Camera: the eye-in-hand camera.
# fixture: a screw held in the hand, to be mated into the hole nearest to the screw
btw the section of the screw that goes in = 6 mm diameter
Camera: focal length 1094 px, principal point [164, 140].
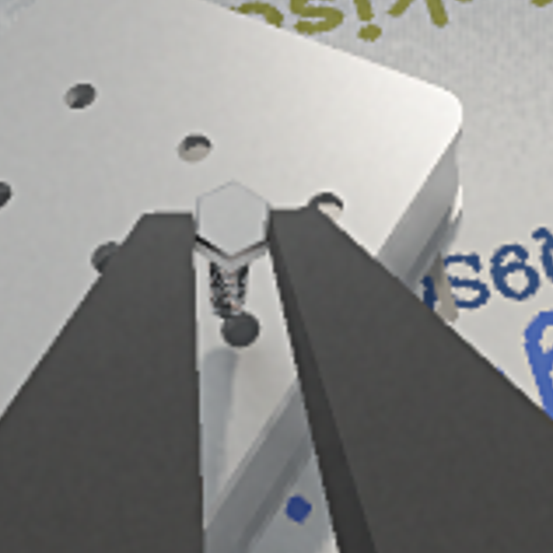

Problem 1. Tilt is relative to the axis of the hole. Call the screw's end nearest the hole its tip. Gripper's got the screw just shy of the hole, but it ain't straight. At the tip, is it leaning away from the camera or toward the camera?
Away
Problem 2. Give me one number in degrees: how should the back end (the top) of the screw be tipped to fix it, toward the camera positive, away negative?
-17°
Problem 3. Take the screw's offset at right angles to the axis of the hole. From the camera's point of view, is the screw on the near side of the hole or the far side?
The far side.
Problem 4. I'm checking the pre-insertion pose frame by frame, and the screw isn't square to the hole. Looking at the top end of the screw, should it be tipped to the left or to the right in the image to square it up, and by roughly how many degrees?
To the left, about 5°
